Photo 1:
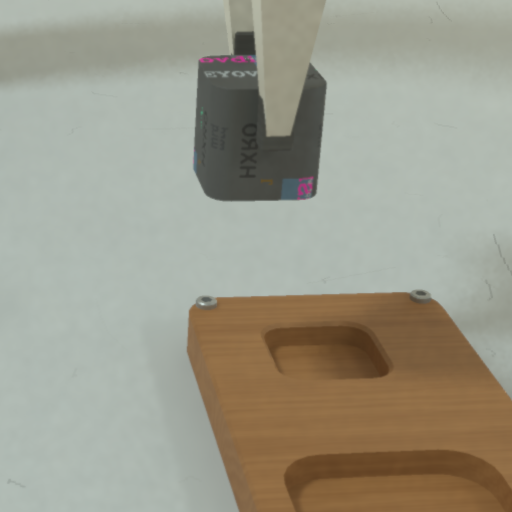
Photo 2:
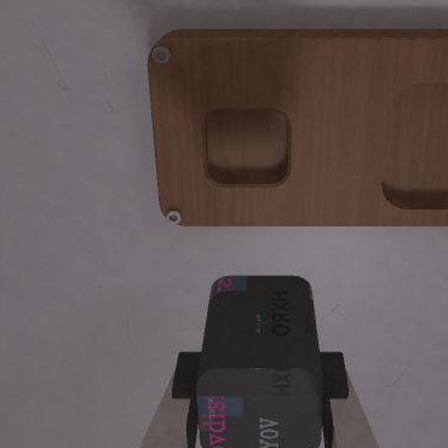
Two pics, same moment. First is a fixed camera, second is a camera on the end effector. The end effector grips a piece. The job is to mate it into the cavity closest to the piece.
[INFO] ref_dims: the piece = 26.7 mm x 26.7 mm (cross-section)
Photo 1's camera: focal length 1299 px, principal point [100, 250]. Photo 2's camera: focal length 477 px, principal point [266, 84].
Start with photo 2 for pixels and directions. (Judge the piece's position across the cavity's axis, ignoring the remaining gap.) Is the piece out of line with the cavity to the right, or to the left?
right

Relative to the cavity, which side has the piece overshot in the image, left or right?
Right

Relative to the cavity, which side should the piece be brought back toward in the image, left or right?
Left

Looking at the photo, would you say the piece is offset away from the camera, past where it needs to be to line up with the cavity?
Yes

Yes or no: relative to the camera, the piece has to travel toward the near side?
Yes
